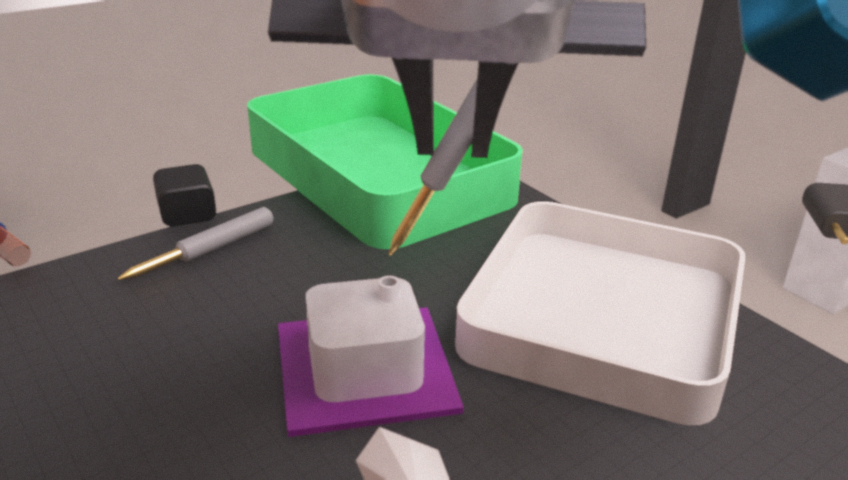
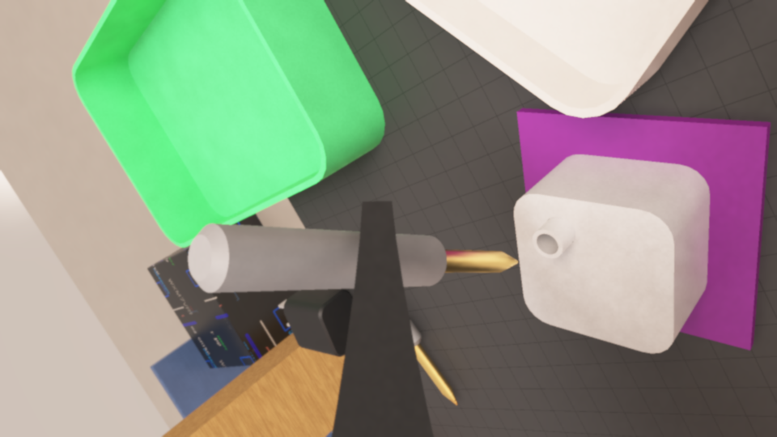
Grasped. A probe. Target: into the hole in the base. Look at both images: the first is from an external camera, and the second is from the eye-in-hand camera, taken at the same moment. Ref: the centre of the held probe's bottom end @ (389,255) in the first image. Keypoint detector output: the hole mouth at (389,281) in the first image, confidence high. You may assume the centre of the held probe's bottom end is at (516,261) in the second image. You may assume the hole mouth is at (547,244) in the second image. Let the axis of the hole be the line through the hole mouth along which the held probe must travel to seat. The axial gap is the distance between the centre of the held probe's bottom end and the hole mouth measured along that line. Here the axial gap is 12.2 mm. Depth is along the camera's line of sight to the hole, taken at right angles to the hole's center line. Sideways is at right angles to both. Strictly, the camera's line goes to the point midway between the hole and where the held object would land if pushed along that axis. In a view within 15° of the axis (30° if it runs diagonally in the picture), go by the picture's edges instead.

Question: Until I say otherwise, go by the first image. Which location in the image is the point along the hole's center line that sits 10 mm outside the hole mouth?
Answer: (389,262)
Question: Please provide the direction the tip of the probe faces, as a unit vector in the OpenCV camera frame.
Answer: [-0.50, 0.82, 0.28]
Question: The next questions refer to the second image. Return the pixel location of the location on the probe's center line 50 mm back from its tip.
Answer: (391,260)
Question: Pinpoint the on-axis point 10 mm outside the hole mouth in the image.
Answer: (530,261)
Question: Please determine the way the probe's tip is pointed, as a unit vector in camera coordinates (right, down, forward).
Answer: [0.70, 0.06, 0.71]
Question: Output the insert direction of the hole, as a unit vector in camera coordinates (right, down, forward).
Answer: [0.63, -0.46, 0.62]
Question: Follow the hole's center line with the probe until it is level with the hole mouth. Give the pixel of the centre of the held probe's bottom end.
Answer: (538,240)
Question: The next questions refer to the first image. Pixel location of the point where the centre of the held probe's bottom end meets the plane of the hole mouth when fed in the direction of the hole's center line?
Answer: (389,278)
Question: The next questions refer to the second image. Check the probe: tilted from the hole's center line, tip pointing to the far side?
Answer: yes
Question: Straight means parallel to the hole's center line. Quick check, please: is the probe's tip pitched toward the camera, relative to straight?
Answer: No
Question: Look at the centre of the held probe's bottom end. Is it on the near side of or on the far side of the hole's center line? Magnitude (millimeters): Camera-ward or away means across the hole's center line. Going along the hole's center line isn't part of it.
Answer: far side, 1.4 mm
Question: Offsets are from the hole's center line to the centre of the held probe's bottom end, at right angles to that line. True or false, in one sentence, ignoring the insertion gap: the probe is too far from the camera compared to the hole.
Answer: True, it is too far from the camera.
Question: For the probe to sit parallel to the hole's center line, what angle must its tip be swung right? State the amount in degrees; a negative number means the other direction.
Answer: -23
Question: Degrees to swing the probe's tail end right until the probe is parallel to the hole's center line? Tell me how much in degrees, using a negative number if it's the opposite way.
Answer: 23
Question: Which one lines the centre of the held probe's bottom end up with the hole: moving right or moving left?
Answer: right
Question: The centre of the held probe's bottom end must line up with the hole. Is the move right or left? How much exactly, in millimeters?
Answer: right, 2.5 mm
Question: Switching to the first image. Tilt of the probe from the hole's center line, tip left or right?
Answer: left
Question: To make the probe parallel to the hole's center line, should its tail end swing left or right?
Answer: left
